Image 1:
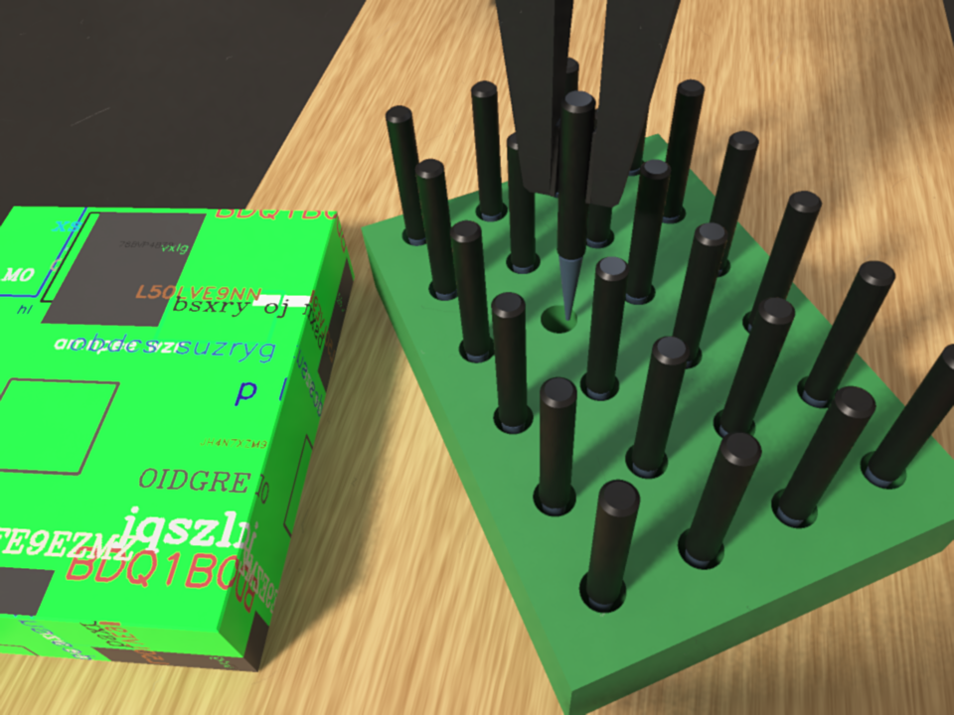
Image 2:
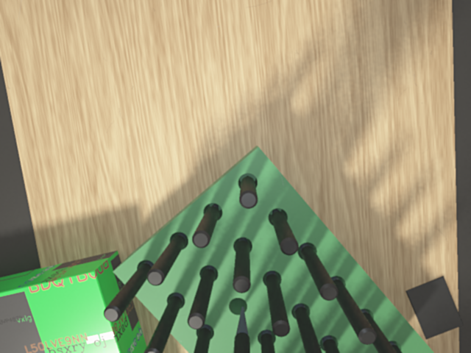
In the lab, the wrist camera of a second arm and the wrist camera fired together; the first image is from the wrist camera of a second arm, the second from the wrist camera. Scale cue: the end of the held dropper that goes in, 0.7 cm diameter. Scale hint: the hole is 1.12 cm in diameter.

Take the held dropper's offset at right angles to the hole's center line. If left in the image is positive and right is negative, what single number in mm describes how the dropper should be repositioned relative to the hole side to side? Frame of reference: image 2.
+2.8 mm
